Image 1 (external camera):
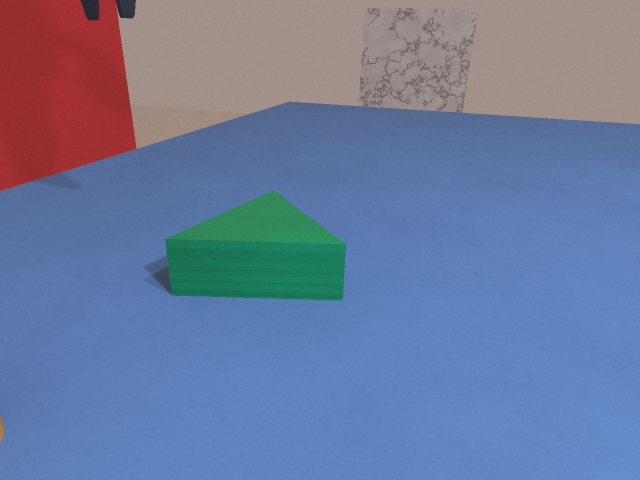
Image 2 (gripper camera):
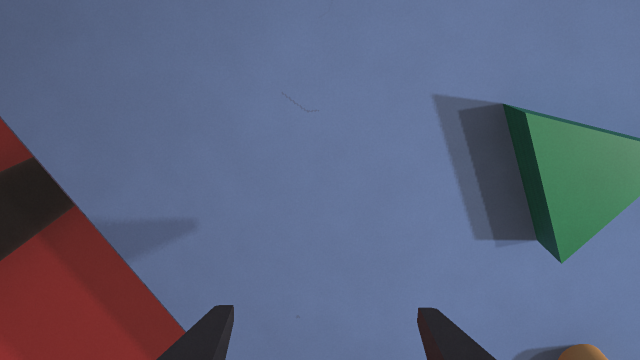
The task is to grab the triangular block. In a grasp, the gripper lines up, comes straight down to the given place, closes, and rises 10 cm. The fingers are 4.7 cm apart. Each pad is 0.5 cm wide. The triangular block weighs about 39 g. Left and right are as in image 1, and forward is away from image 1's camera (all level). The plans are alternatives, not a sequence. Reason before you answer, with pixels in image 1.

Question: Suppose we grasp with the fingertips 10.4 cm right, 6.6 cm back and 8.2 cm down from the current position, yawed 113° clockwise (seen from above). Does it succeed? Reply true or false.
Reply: Open fingertips: [268, 245] and [376, 235]
Their height above the table: 1.3 cm
Way in: a finger hits the triangular block at [260, 224].
Answer: false

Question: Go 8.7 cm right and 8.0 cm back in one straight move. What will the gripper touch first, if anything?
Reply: Path of the gripper's tip: [108, 19] to [280, 14]
Height above the table: 9.5 cm to 9.5 cm
Nothing is in the way.
Answer: Nothing
